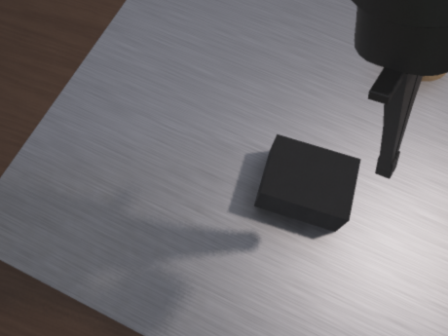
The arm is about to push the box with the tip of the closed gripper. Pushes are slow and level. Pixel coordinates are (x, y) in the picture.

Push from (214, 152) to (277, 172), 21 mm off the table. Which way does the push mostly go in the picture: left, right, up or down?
right

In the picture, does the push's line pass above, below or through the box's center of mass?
Through it

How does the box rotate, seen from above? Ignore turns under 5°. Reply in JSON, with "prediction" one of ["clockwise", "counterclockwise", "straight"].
{"prediction": "straight"}
